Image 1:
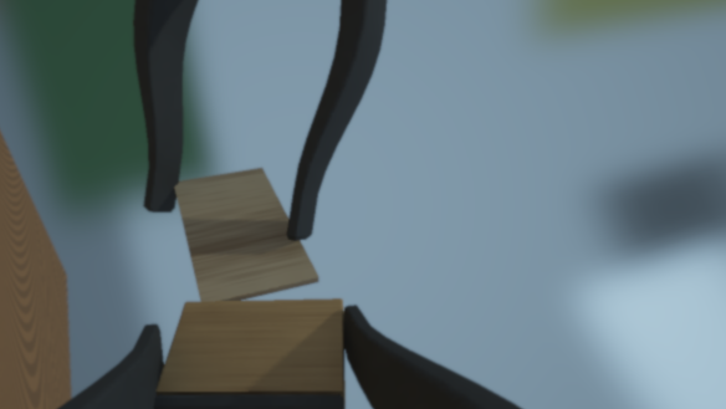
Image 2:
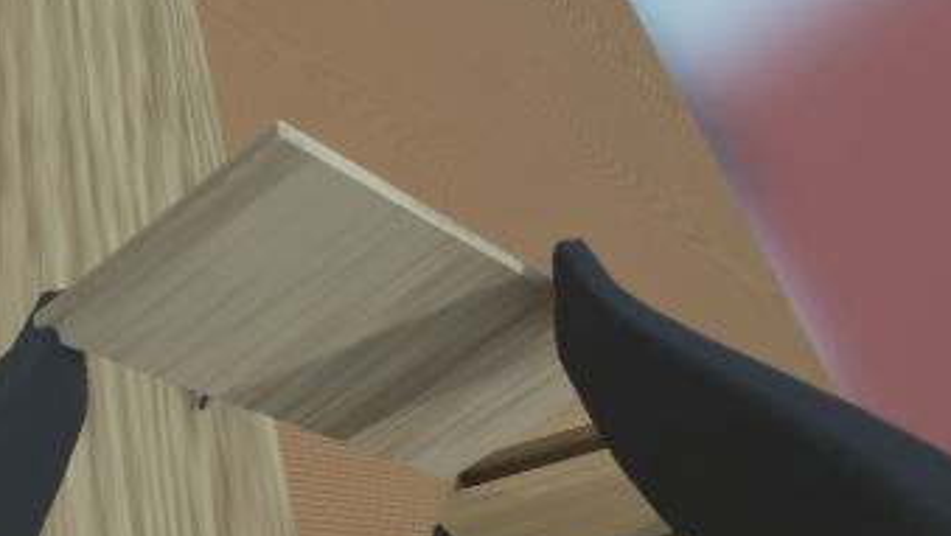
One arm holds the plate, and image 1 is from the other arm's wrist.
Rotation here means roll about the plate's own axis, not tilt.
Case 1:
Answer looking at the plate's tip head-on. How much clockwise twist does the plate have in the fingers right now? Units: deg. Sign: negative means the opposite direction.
7

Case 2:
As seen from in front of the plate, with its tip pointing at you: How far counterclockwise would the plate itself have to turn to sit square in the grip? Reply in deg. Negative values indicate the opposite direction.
7

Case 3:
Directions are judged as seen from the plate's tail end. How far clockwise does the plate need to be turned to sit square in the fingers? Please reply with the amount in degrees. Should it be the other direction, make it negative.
7

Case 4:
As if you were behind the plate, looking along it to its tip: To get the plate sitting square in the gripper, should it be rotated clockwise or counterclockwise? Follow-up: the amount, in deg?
clockwise, 7°
